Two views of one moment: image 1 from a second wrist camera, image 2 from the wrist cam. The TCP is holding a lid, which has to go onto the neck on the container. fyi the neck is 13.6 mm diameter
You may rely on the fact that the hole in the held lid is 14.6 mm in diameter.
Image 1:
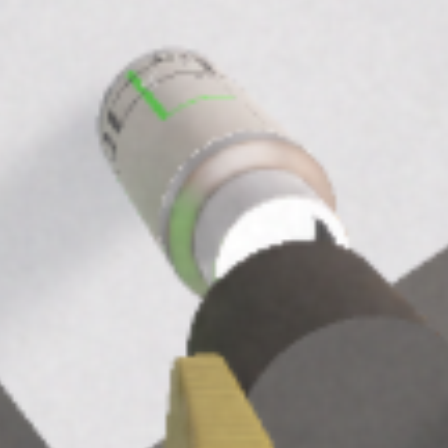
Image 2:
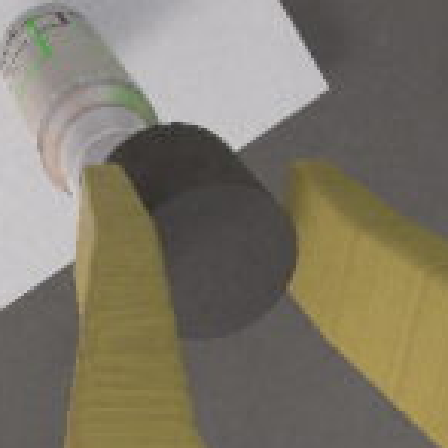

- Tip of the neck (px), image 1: [282, 265]
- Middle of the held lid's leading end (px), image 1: [289, 341]
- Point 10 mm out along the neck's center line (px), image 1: [307, 295]
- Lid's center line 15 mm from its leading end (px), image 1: [331, 399]
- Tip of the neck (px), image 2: [119, 175]
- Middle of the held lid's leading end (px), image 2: [165, 195]
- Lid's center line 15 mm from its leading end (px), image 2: [194, 239]
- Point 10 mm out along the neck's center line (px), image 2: [134, 200]
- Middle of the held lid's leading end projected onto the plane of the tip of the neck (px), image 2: [139, 156]
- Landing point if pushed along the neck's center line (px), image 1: [254, 291]

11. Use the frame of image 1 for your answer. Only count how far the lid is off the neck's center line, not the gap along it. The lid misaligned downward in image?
Yes

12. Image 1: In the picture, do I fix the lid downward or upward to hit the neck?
Fix it upward in the picture.

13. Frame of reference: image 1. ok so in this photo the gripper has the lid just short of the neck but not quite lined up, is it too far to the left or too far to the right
too far to the left

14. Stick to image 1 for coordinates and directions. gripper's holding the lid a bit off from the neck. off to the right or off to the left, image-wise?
to the left

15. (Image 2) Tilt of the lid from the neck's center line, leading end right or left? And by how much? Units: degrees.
0 degrees
